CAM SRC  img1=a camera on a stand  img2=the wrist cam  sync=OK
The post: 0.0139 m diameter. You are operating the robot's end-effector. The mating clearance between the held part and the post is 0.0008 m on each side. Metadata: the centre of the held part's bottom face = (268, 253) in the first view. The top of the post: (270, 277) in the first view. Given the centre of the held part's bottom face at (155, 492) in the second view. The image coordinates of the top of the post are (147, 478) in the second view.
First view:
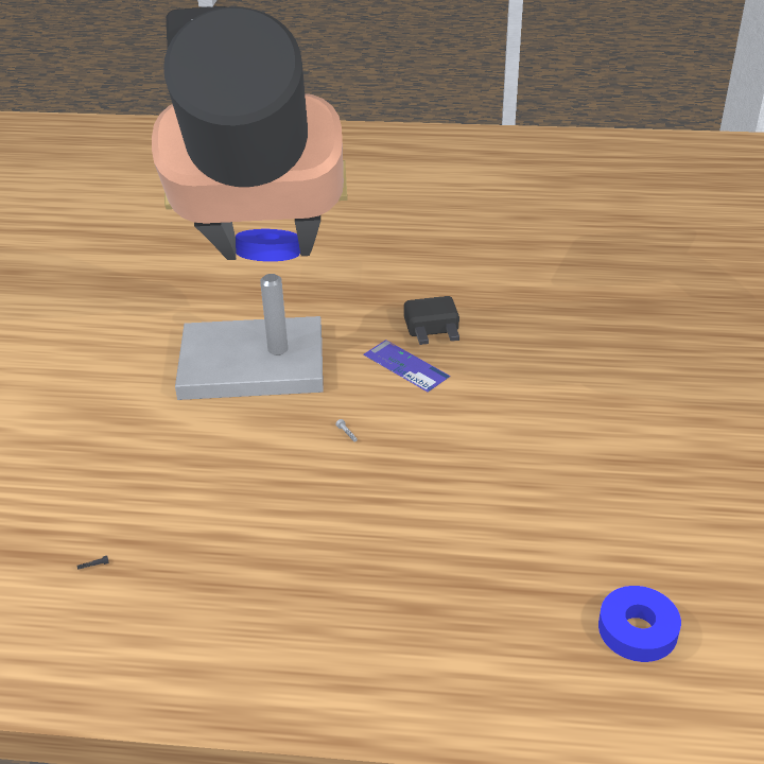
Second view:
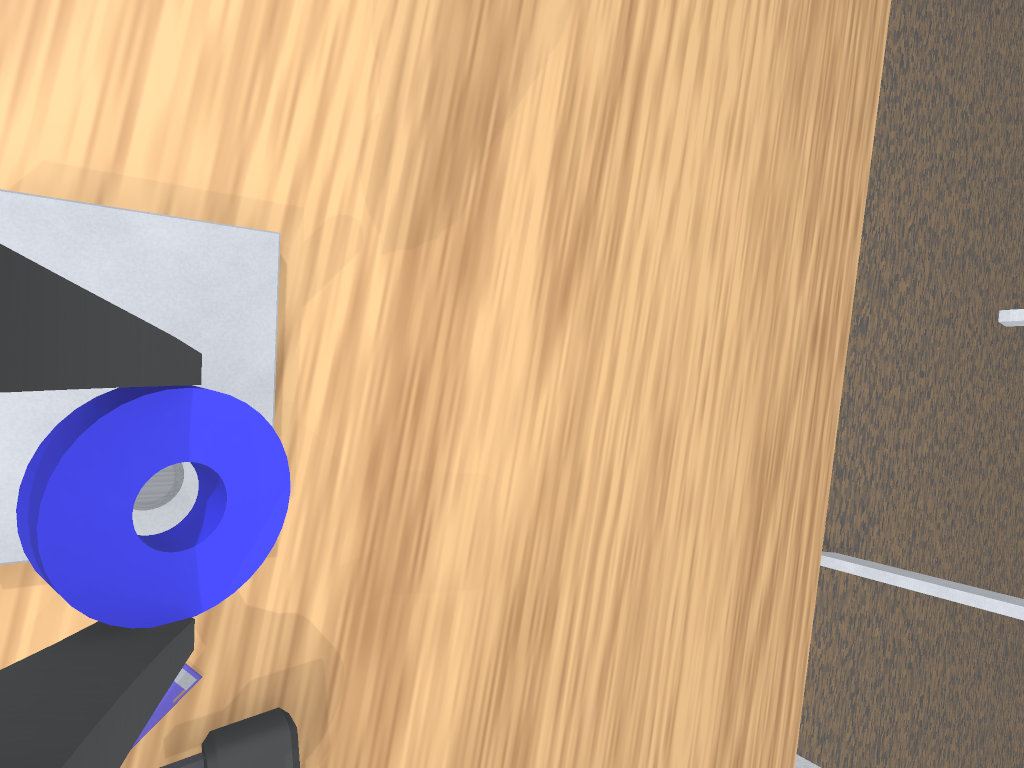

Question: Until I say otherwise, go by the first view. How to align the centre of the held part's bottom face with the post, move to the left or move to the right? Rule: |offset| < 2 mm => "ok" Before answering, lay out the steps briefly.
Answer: Leading end at (268, 253), post at (270, 277)
Gap along the axis ≈ 18.8 mm
Pushed straight on, it lands at (270, 277)
Its miss has a component of 0.1 px to the left
Scale that way ≈ 1.55 px/mm
Offset = 0.1 / 1.55 = 0.1 mm
So: ok
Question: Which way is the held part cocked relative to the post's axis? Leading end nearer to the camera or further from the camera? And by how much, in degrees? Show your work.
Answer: If it were straight, the held part would be seen about 58° from end-on
It's seen about 75° from end-on
Its rear end leans 75 - 58 = 17° further from the camera, so its leading end points nearer to the camera
So: nearer, 17 deg
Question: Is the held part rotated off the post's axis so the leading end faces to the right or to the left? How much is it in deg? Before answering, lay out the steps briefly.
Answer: Leading end at (268, 253)
10 mm back along its center line: (268, 237)
If it were straight, that would be at (266, 239)
The difference has a component of 1.7 px to the right
At about 1.59 px/mm, that's 1.7 / 1.59 = 1.1 mm
Its rear end leans asin(1.1 / 10) = 6° that way, so its leading end points to the left
So: left, 6 deg
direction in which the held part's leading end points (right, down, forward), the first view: [-0.05, 0.93, 0.37]
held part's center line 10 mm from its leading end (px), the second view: (179, 505)
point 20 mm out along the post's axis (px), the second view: (156, 494)
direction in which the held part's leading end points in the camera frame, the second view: [-0.77, -0.11, 0.62]
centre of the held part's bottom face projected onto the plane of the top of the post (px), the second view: (147, 477)
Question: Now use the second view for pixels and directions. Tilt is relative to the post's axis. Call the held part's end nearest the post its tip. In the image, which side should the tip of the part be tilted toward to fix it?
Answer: Right
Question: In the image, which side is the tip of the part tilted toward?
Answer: Left
